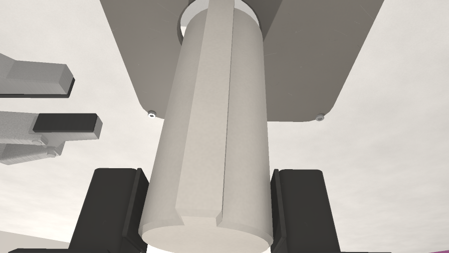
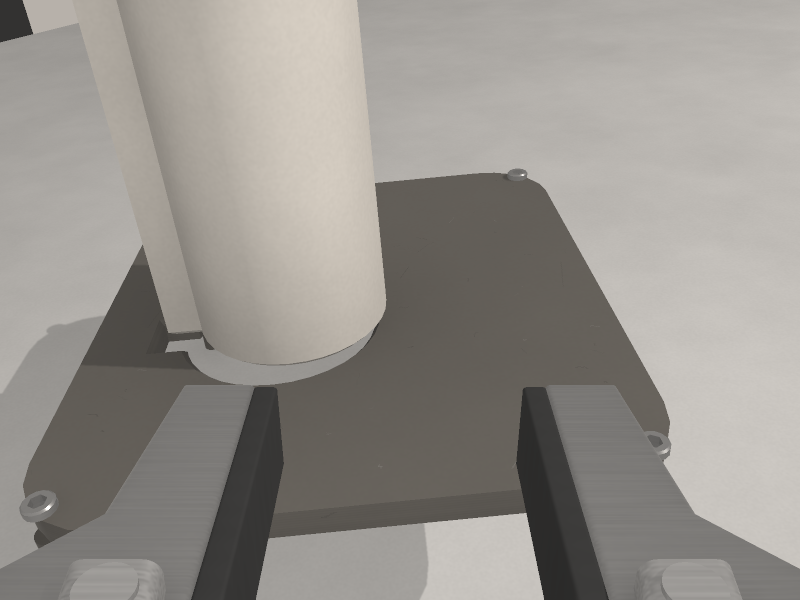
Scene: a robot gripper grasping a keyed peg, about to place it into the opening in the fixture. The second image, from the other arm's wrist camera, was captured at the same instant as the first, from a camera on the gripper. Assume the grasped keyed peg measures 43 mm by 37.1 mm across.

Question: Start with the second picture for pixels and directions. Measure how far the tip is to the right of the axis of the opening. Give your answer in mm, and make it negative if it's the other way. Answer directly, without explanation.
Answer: 3
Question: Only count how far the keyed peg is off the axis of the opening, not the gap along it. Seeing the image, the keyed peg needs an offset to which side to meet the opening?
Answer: The left
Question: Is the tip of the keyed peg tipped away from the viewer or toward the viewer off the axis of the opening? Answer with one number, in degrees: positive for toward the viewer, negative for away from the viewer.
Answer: -1
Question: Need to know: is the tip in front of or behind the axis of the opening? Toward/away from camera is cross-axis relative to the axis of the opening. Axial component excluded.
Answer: Behind
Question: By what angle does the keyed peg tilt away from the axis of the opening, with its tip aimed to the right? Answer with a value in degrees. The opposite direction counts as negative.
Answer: 0
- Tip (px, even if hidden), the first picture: (223, 41)
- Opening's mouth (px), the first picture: (219, 35)
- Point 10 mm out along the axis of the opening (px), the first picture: (218, 48)
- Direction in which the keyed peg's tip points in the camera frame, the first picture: [0.05, -0.80, 0.59]
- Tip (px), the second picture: (295, 312)
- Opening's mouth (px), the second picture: (281, 324)
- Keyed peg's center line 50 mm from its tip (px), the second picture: (251, 63)
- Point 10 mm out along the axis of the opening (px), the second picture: (272, 281)
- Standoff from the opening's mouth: 1 mm
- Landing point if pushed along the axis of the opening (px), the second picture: (296, 317)
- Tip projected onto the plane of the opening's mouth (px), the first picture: (223, 40)
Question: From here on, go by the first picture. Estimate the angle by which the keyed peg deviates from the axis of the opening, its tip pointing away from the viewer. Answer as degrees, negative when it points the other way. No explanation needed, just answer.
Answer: 0
